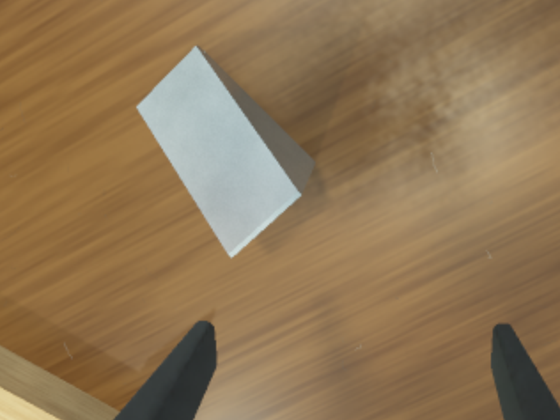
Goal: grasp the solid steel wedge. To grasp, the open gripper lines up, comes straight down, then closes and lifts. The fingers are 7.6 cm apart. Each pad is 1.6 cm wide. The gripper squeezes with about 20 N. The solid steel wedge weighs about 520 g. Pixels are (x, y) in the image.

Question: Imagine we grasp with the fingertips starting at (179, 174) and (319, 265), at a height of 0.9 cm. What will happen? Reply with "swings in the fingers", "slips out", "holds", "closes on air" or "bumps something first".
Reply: bumps something first
